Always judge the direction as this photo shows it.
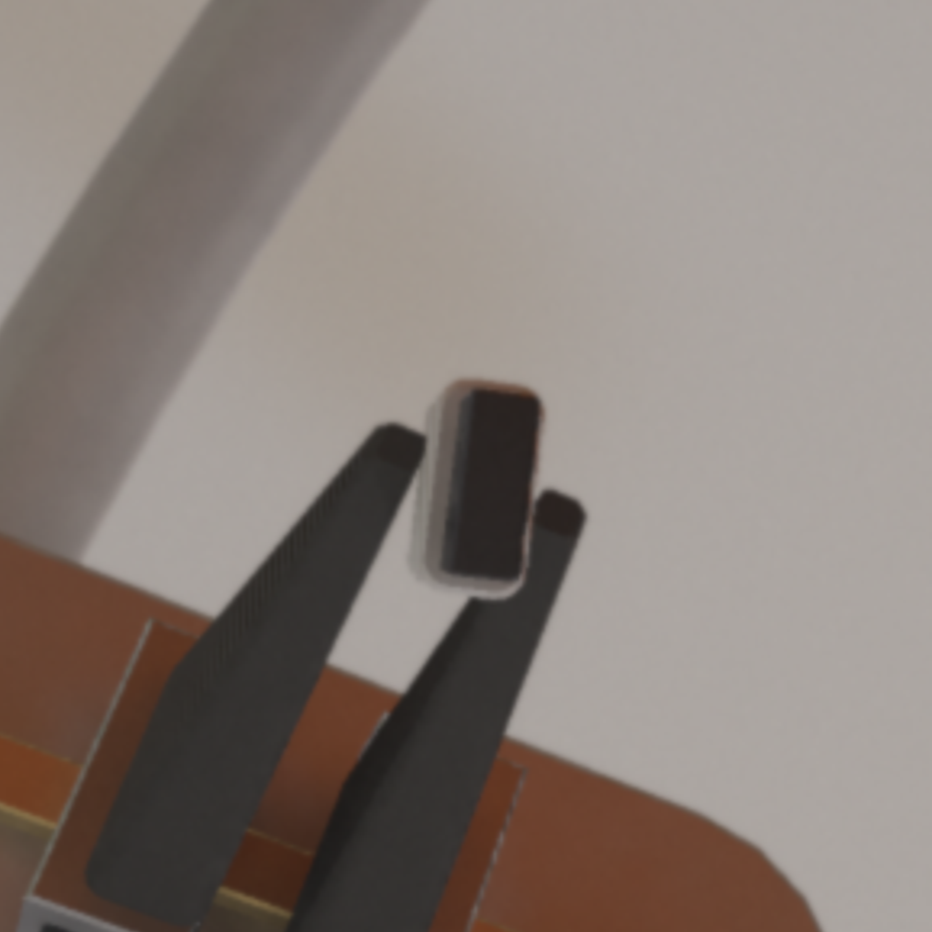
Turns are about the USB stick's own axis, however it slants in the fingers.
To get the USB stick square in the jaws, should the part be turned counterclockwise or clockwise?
clockwise
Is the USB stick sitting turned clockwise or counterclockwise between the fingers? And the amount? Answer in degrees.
counterclockwise, 16°
